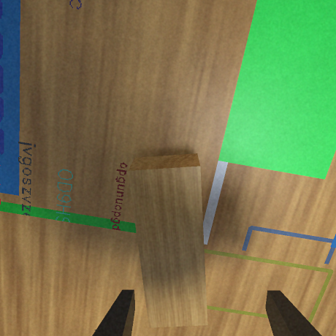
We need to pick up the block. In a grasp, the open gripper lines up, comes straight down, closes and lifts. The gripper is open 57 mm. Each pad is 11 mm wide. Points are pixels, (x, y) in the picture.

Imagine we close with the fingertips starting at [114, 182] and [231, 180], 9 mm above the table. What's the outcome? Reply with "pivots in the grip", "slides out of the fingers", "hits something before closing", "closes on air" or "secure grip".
secure grip
